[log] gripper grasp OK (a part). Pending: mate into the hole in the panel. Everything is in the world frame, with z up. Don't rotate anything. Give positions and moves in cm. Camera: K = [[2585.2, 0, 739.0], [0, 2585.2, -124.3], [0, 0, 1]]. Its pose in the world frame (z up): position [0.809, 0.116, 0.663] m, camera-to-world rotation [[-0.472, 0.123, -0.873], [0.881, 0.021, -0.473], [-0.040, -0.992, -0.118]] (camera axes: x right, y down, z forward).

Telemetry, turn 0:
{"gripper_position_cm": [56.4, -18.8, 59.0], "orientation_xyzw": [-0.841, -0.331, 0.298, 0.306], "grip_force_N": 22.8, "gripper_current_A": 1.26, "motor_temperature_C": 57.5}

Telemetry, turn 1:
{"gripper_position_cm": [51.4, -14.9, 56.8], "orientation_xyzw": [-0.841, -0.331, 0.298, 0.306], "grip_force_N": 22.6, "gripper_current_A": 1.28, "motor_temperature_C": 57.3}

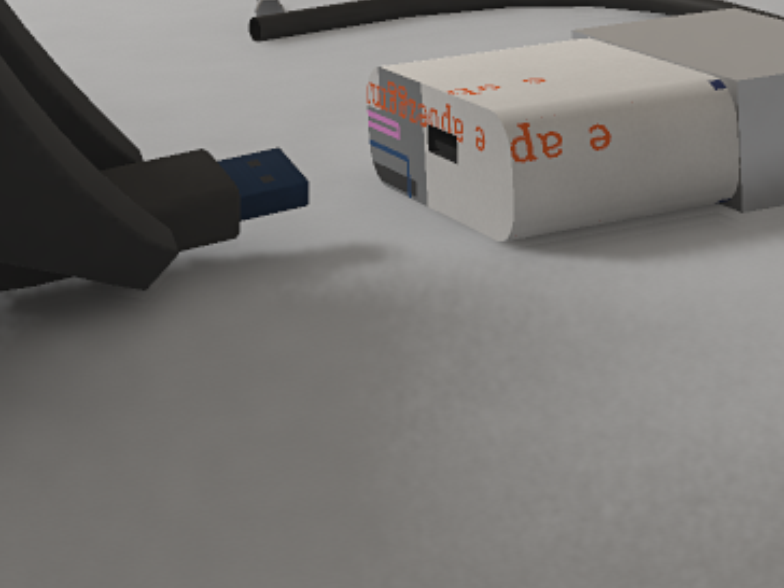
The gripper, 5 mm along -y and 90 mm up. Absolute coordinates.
[51.4, -15.4, 65.8]
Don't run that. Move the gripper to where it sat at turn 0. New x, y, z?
[56.4, -18.8, 59.0]
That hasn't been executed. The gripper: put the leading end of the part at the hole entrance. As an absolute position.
[49.2, -13.6, 56.9]
